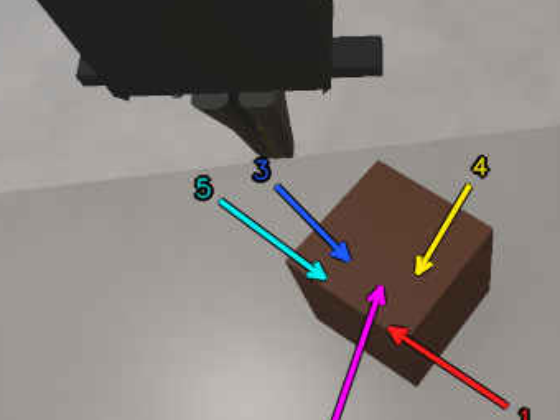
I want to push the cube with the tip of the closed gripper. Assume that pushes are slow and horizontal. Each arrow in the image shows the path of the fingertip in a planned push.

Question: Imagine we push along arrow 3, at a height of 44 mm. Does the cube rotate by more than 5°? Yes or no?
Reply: Yes
